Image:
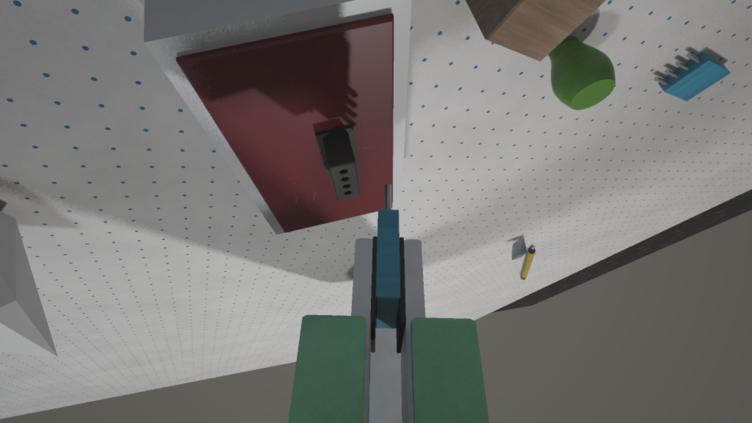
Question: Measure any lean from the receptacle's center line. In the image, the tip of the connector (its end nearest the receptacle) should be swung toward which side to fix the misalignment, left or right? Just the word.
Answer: left

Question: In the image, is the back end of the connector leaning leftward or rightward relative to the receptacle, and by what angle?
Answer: Leftward, 13°

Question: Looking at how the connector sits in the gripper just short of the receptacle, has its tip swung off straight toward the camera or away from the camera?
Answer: Its tip has swung 13° away from the camera.

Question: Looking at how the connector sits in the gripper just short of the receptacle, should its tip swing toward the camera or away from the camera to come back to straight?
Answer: Its tip should swing 13° toward the camera.

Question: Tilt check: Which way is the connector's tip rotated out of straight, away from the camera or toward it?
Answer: The tip is rotated 13° away from the camera.

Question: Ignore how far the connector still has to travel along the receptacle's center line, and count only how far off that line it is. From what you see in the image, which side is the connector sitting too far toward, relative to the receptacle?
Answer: The right

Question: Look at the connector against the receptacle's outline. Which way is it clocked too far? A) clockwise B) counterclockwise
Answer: A

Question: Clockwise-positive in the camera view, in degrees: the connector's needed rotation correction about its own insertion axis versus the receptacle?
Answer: -3°

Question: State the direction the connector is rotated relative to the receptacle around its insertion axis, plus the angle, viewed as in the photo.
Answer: clockwise, 3°

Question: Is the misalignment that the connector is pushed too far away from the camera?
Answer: No

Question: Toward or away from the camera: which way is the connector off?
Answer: Toward the camera
